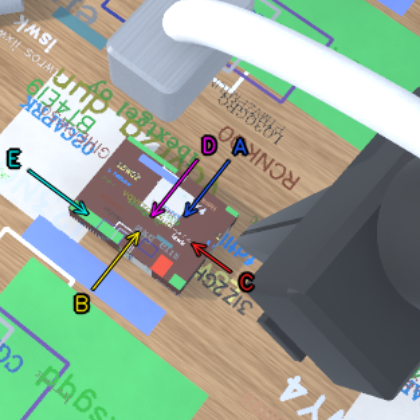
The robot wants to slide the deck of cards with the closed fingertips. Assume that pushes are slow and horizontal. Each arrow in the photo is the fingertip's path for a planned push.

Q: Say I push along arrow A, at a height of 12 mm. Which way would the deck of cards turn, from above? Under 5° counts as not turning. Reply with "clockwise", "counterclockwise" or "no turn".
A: clockwise
